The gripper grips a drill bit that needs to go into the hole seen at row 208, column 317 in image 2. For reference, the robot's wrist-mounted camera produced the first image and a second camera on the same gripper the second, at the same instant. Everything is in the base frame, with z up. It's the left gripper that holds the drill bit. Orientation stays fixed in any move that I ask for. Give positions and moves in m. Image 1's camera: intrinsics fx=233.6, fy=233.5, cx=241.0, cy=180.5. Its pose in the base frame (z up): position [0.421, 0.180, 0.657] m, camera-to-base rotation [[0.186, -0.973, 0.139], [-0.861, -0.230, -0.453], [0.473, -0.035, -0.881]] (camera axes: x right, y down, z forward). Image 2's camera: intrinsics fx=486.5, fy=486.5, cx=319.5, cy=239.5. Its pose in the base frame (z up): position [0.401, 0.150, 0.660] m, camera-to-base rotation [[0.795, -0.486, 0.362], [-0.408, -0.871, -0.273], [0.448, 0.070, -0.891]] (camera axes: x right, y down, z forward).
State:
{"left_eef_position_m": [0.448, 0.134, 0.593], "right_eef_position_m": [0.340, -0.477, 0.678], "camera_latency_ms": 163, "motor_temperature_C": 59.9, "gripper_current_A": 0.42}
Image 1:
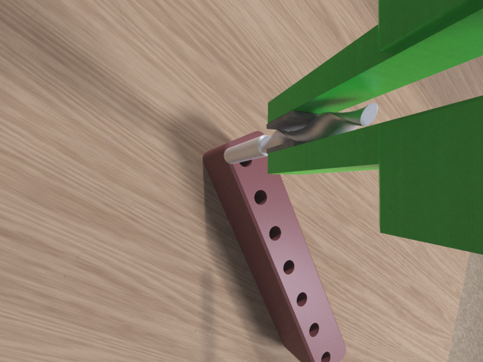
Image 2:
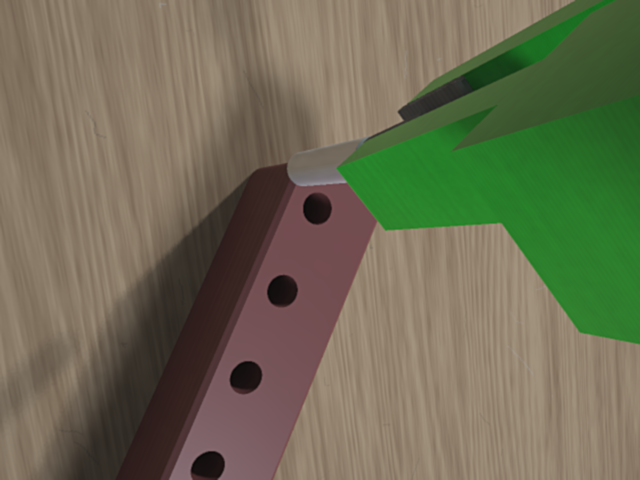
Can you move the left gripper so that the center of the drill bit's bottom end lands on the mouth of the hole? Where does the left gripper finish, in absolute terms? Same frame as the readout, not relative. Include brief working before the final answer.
Now at [0.448, 0.134, 0.593]
Move by [0.003, -0.012, -0.007]
x: 0.448 + 0.003 = 0.451
y: 0.134 - 0.012 = 0.122
z: 0.593 - 0.007 = 0.586
=> [0.451, 0.122, 0.586]
